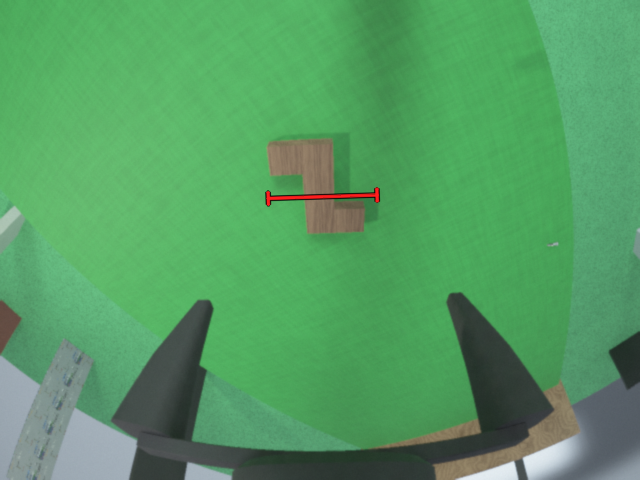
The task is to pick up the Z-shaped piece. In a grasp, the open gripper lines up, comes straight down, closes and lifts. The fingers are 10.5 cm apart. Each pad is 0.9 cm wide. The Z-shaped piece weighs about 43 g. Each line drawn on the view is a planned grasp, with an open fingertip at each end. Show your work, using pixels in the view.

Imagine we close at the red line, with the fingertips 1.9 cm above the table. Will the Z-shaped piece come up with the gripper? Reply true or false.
Open fingertips: (268, 198) and (377, 194)
Way in: clear.
Between the pads: nothing. They close 0.4 cm short of it.
Answer: false
